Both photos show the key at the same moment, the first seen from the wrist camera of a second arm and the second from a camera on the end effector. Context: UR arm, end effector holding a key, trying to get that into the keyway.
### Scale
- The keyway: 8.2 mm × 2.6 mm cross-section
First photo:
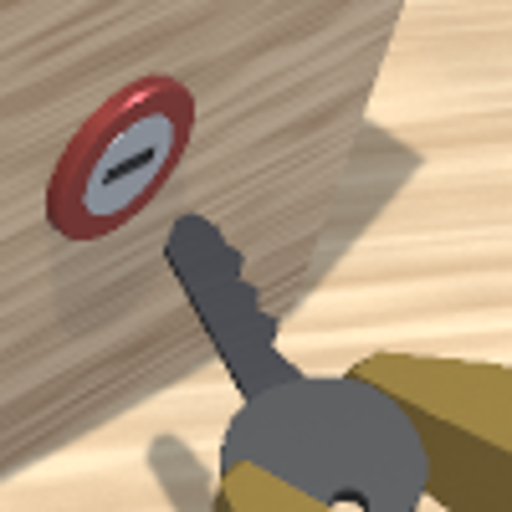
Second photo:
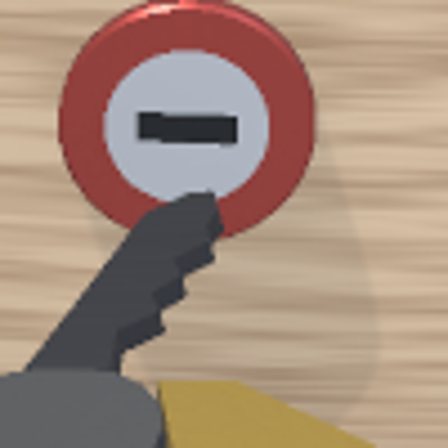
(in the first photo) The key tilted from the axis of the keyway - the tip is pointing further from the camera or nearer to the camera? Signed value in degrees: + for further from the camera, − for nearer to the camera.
8

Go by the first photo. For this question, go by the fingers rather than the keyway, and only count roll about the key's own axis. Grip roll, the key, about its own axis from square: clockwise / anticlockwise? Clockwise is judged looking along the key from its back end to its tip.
anticlockwise

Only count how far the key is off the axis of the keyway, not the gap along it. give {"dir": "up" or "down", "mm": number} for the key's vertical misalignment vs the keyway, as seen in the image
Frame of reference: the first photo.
{"dir": "down", "mm": 1}

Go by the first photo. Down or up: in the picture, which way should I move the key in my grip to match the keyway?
up

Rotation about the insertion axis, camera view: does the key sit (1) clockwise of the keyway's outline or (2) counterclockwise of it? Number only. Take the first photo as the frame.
2

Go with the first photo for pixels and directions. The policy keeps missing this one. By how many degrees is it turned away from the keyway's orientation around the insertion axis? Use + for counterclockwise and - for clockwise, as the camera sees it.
17°

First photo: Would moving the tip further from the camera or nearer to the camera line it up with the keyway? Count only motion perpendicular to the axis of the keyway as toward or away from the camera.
nearer

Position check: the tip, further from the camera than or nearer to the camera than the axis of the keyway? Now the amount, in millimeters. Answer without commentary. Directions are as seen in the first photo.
further, 3 mm
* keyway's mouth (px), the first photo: (128, 165)
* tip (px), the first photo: (184, 219)
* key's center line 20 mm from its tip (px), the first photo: (260, 356)
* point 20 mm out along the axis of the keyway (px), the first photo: (258, 265)
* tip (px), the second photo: (203, 202)
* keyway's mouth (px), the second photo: (186, 128)
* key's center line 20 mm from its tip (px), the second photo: (100, 345)
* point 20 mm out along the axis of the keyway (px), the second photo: (179, 231)
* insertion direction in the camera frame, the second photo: [0.13, -0.21, 0.97]
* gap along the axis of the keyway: 8 mm
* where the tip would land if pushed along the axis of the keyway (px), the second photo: (205, 162)
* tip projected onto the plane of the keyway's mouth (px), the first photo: (133, 180)

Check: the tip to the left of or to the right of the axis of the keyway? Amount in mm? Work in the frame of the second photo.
right, 2 mm

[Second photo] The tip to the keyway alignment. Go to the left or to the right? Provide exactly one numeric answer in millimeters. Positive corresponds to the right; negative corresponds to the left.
-2

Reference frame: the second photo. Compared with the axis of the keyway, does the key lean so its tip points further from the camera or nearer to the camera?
nearer
